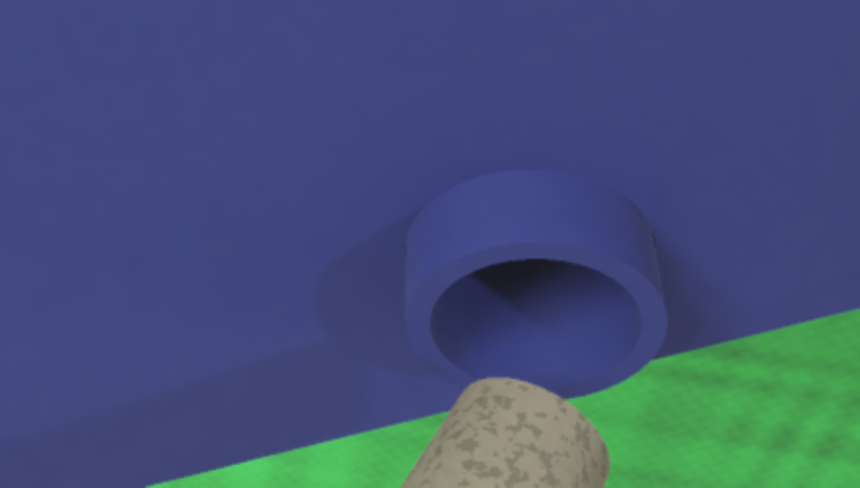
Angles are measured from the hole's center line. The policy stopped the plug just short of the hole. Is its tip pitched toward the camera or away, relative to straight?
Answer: Its tip is pitched away from the camera.
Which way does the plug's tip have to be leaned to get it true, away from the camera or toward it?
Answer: Toward
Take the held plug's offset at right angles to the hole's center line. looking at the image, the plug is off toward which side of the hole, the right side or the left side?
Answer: the left side
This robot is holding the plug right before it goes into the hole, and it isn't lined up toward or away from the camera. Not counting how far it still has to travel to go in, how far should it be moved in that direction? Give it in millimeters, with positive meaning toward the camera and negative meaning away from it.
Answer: +3 mm
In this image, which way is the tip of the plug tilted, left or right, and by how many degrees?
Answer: Right, 24 degrees
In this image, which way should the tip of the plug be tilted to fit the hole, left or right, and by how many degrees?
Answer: Left, 24 degrees
